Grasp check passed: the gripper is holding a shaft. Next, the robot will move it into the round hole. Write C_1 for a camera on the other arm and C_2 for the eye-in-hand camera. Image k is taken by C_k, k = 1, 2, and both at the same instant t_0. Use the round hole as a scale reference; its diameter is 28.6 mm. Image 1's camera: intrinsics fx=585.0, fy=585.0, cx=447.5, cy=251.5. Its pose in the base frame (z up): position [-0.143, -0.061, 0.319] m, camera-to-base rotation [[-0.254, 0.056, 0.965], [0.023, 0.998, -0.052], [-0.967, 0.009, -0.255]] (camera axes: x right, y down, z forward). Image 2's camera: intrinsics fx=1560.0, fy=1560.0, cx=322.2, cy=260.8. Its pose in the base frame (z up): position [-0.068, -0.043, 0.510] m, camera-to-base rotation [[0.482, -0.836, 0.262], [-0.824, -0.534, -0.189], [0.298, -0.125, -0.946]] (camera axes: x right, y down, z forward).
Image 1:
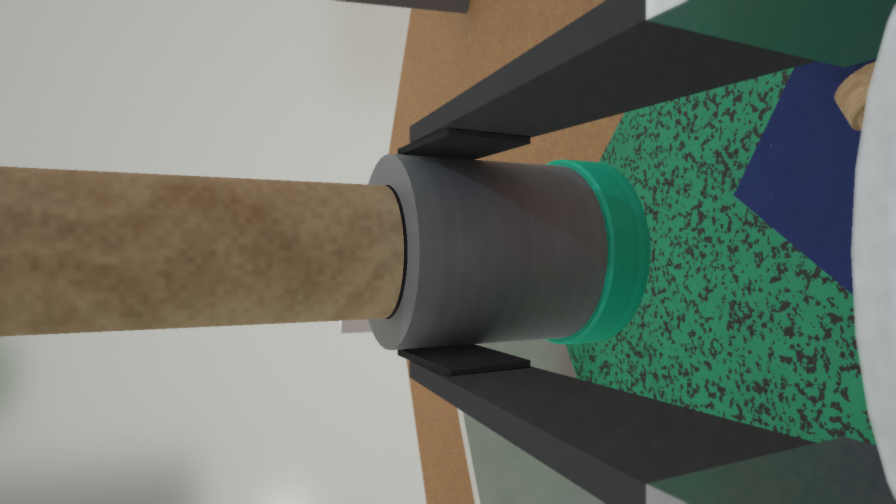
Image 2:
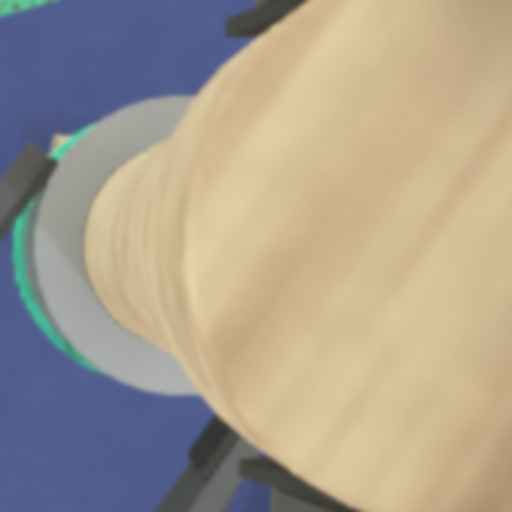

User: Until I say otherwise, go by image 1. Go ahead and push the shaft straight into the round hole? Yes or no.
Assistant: Yes. It's lined up and straight, so push it straight in.
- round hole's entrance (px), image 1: (385, 251)
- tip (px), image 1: (381, 252)
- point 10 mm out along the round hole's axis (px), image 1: (338, 251)
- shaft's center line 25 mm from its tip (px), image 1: (259, 251)
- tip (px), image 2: (187, 245)
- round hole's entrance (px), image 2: (186, 245)
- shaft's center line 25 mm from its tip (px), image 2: (215, 245)
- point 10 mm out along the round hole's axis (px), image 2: (197, 245)
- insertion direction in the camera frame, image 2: [-0.22, 0.00, 0.98]
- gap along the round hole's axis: 0.8 mm
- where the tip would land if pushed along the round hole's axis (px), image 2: (186, 245)
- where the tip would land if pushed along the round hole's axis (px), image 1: (385, 252)
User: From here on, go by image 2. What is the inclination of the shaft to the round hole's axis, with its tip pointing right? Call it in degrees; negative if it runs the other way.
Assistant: 0.1
